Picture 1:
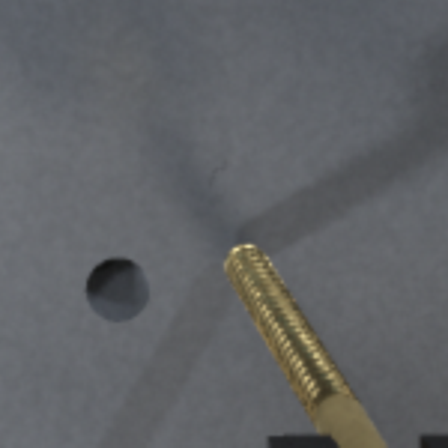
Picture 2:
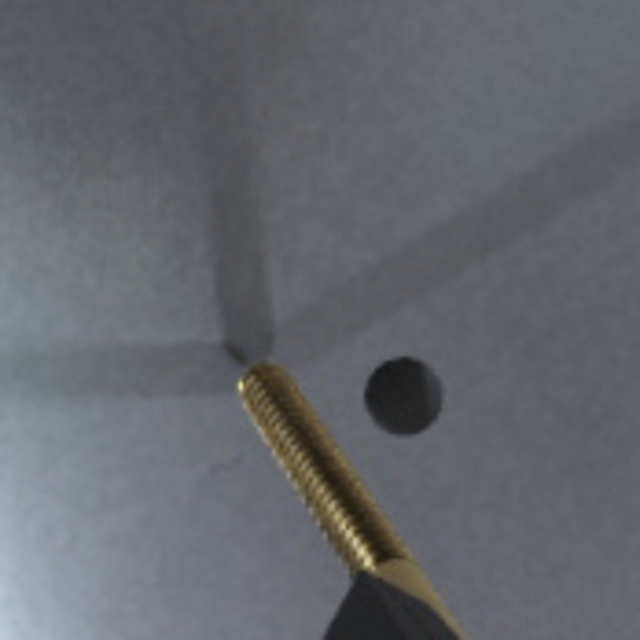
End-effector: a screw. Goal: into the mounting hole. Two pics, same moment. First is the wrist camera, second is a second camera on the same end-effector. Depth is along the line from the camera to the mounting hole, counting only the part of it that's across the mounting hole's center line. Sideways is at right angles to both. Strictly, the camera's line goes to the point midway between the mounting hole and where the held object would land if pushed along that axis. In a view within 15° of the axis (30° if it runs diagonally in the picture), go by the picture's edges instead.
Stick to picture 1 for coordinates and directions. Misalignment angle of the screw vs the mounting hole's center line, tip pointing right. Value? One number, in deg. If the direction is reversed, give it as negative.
2

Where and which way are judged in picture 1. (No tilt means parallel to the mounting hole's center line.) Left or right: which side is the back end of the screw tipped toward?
Left

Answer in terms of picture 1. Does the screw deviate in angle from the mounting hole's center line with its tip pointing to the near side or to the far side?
far side

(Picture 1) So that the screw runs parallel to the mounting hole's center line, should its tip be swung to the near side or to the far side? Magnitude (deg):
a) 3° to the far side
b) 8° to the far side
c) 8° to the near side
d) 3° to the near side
d
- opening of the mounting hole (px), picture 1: (117, 289)
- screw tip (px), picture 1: (246, 265)
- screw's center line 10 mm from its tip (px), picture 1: (325, 396)
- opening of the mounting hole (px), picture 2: (403, 396)
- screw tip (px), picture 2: (263, 386)
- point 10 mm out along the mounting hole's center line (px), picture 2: (525, 557)
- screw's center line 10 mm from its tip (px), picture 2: (374, 557)
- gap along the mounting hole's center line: 1.3 mm
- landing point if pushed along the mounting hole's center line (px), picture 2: (252, 368)
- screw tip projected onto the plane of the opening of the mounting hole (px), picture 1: (237, 251)
